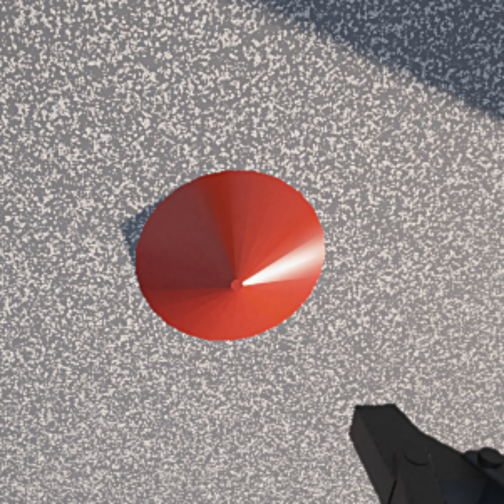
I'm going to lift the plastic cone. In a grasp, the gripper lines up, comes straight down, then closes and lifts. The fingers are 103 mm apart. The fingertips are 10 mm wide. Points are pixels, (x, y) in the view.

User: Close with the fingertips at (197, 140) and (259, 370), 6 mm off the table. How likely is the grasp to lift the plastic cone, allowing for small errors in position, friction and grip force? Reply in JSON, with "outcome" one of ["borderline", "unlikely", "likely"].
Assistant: {"outcome": "unlikely"}
